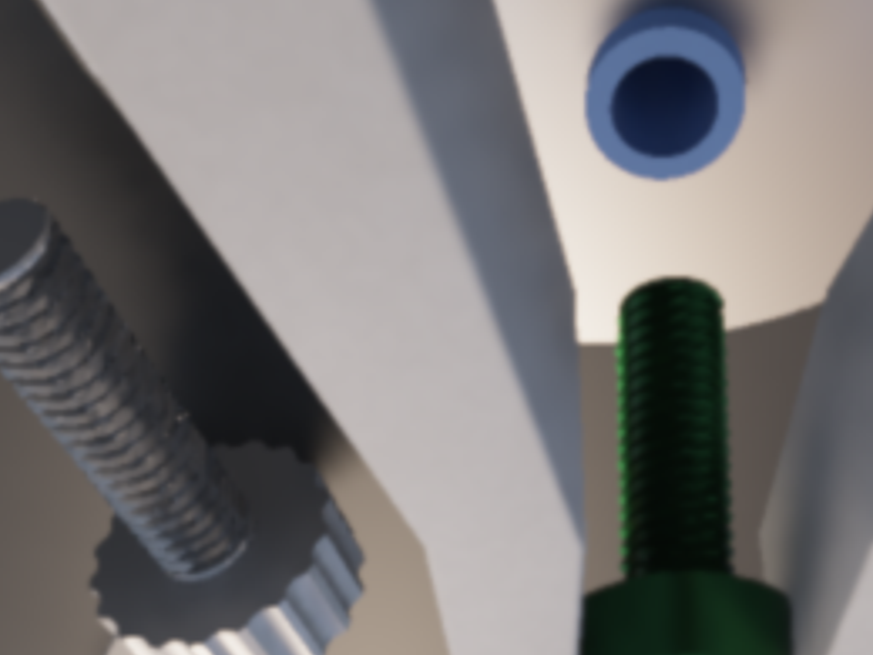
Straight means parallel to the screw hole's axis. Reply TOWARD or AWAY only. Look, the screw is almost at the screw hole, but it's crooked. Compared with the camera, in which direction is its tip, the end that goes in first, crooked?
TOWARD
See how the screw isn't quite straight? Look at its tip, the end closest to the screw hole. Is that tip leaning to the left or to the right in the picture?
Left
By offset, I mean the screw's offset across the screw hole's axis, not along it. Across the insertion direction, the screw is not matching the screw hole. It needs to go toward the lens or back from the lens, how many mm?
Toward the lens, 2 mm.
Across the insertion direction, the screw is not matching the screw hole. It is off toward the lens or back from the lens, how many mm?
Back from the lens, 2 mm.
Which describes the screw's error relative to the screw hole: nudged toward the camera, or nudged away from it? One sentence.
It's nudged away from the camera.
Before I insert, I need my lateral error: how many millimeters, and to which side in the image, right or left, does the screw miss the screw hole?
1 mm, right
